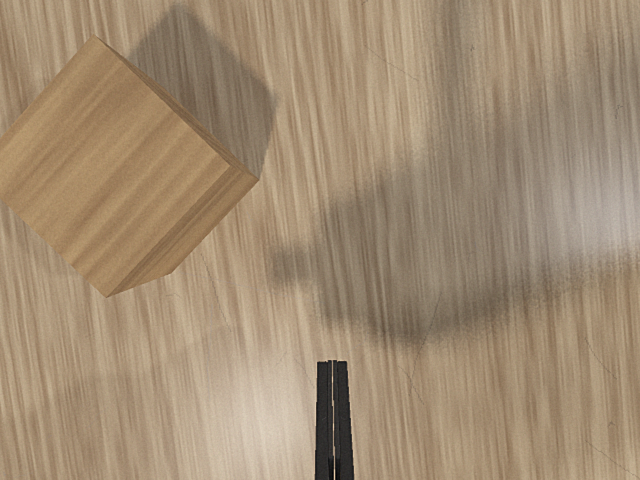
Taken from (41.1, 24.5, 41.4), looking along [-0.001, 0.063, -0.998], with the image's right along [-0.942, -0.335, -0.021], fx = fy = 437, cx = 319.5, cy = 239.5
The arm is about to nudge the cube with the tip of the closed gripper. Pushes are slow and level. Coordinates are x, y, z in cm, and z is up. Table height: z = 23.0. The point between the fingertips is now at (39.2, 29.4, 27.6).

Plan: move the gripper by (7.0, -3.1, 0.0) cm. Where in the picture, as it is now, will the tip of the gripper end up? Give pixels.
(157, 214)

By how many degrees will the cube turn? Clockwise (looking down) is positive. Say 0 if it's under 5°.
0

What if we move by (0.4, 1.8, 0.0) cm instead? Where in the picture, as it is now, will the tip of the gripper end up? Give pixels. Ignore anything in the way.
(303, 426)
